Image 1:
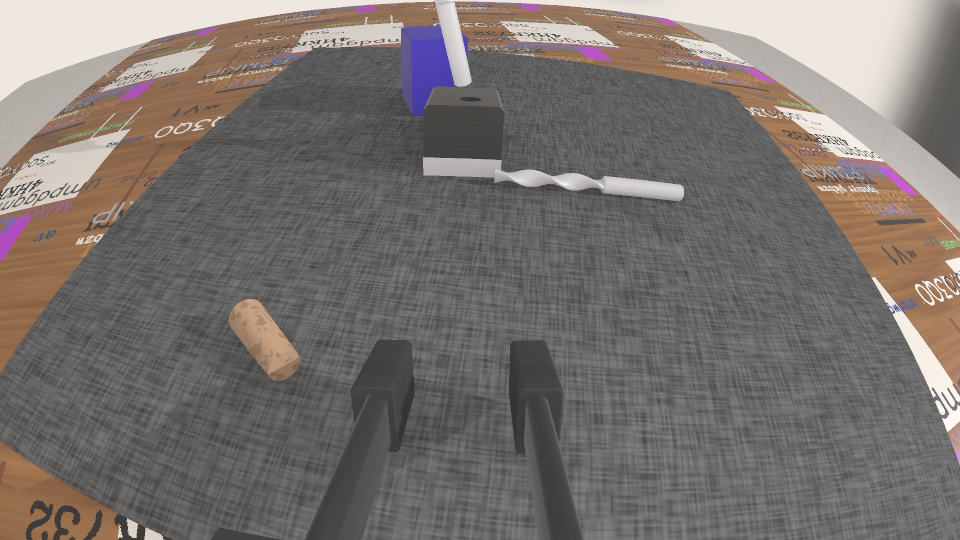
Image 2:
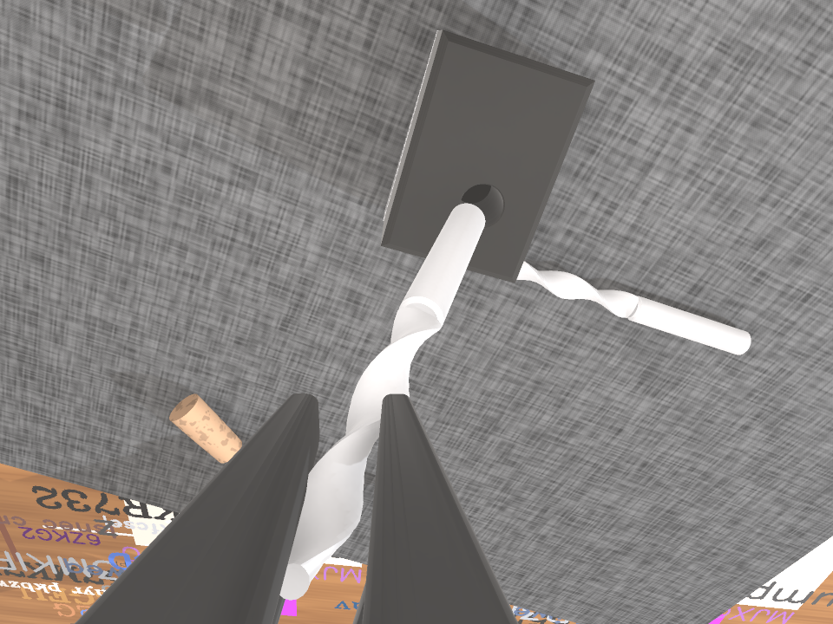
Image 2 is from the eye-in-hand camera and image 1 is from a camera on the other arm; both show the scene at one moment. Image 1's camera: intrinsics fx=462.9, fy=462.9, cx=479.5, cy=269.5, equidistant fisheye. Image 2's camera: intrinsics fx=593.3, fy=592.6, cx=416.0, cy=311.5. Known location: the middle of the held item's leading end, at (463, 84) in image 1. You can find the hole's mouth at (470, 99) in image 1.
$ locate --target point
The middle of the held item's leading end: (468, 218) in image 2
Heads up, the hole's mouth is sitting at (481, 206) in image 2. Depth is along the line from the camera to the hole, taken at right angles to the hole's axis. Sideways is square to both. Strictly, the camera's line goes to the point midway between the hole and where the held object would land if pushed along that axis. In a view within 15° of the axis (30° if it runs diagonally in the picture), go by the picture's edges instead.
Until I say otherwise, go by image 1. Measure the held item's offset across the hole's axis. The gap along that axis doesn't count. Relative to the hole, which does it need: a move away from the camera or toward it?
away
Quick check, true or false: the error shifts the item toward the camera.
True
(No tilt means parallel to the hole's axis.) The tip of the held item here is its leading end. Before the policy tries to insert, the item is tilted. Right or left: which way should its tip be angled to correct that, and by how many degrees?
Left, 13 degrees
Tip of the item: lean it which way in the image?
Left
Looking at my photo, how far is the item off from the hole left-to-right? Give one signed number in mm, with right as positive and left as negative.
-3.9 mm
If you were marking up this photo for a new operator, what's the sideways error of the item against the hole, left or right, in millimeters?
Left, 3.9 mm
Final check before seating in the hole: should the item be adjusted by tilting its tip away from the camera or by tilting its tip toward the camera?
It should be adjusted by tilting its tip 14° toward the camera.
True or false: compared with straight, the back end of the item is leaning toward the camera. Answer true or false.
true
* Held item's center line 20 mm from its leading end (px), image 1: (455, 48)
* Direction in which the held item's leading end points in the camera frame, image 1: [0.18, 0.67, 0.72]
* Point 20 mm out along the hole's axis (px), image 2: (491, 228)
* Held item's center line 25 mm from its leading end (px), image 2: (444, 267)
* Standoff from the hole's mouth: 8.4 mm
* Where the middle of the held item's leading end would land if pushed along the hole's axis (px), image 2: (465, 209)
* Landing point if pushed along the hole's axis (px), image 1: (462, 99)
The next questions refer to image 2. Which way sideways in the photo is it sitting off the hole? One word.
left
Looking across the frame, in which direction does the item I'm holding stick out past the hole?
To the left.
